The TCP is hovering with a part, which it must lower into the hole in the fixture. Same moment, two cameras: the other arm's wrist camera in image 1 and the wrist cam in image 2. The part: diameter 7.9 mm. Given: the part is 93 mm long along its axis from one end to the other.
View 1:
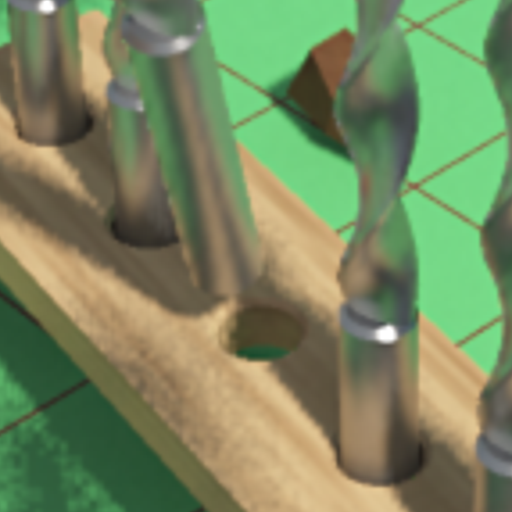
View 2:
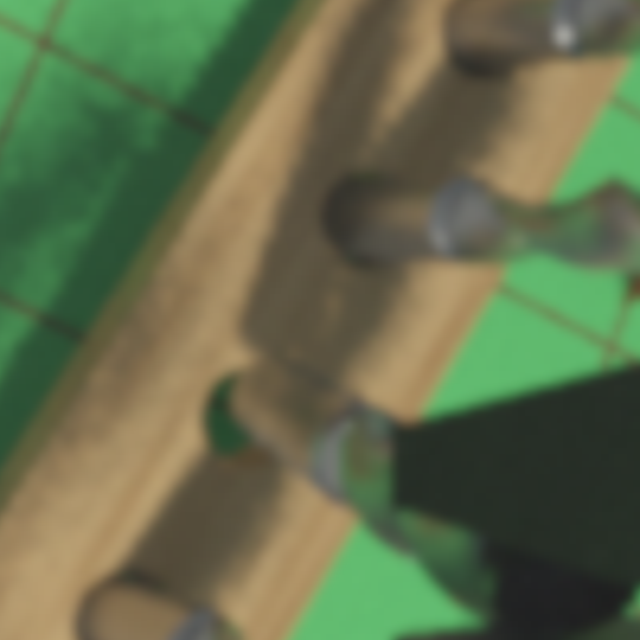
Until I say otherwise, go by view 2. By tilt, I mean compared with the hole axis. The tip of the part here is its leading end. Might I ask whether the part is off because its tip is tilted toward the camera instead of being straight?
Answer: No
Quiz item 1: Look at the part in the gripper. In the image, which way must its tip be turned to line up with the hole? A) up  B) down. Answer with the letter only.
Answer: B
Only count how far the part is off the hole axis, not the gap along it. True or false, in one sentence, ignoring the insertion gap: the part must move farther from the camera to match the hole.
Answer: True, it must move farther from the camera.
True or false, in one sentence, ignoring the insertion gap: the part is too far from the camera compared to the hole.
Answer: False, it is not too far from the camera.
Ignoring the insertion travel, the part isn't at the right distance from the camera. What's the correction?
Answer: Move it farther from the camera.
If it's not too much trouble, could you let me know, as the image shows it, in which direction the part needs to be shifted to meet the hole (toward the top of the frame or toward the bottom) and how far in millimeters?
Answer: Toward the bottom of the frame, 2.1 mm
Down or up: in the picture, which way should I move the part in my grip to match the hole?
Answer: down
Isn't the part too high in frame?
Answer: Yes
